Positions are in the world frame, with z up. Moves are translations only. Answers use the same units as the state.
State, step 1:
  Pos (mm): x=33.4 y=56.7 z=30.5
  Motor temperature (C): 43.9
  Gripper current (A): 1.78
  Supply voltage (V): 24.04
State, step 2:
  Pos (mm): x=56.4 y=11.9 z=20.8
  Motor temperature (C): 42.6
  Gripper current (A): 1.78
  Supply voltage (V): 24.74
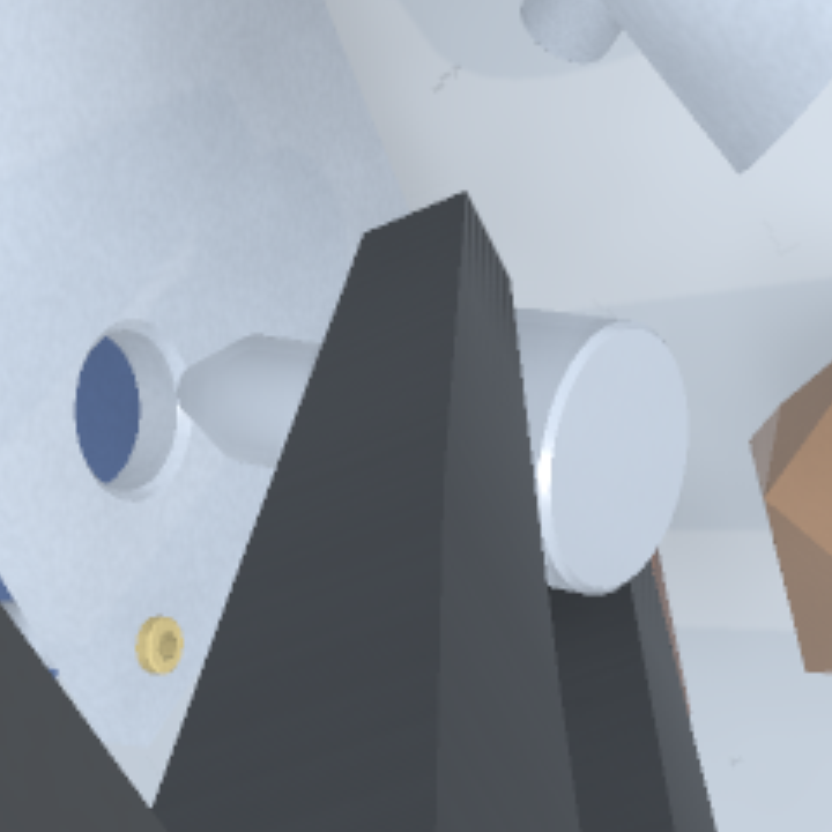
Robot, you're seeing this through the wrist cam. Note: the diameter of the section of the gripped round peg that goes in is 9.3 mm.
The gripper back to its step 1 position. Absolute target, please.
x=33.4 y=56.7 z=30.5
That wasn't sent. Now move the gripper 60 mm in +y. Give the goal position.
x=56.4 y=71.9 z=20.8
